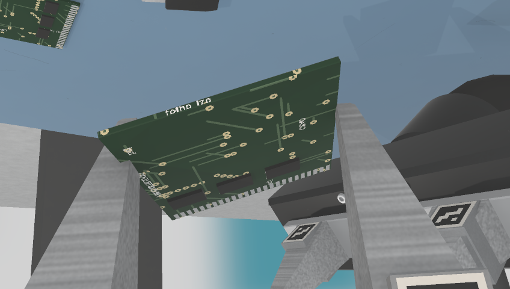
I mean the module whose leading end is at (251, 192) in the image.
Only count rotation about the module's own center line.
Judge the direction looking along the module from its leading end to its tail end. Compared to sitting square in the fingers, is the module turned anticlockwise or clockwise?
clockwise

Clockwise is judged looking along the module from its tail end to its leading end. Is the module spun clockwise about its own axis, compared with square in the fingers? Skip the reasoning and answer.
no
